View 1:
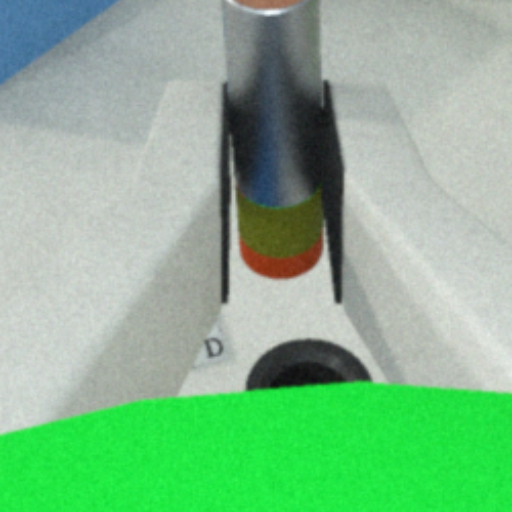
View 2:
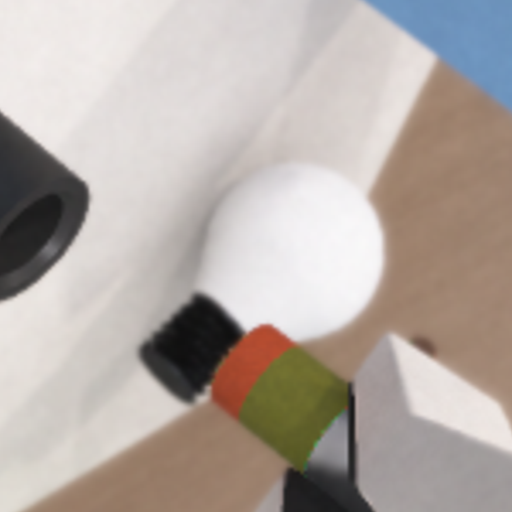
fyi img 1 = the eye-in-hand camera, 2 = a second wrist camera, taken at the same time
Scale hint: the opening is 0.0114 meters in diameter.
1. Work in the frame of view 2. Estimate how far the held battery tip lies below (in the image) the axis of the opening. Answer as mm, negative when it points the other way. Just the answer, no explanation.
-4.8

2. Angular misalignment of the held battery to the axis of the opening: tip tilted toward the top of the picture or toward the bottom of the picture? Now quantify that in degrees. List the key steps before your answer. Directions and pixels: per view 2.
Tip at (239, 360)
10 mm back along its center line: (310, 416)
If it were straight, that would be at (308, 419)
The difference has a component of 3.7 px toward the top of the picture
At about 9.5 px/mm, that's 3.7 / 9.5 = 0.4 mm
Its back end leans asin(0.4 / 10) = 2° that way, so its tip points toward the bottom of the picture
Answer: 2 degrees down

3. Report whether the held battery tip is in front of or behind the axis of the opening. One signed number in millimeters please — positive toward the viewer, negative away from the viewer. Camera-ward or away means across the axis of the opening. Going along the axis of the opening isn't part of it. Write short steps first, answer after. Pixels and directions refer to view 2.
View 2: tip at (239, 360), opening at (31, 241)
View 1: tip at (281, 247), opening at (309, 392)
Let g be the gap along the axis, d the offset away from view 2's camera, and s the offset downward in view 2
s ≈ -4.8 mm
In view 2 it looks 24.8 mm out along the axis: 0.9 g + 0.44 d + 0.01 s = 24.8
In view 1 it looks 17.2 mm out along the axis: 0.56 g + 0.81 d - 0.2 s = 17.2
Solving: g = 26.9 mm, d = 1.5 mm
Answer: -1.5
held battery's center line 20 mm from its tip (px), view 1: (276, 136)
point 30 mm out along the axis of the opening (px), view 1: (316, 249)
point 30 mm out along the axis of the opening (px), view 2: (227, 411)
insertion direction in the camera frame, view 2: [-0.74, -0.61, 0.28]
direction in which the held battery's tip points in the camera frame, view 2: [-0.77, -0.58, 0.29]
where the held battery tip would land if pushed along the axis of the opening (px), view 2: (65, 212)
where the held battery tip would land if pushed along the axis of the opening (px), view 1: (278, 374)
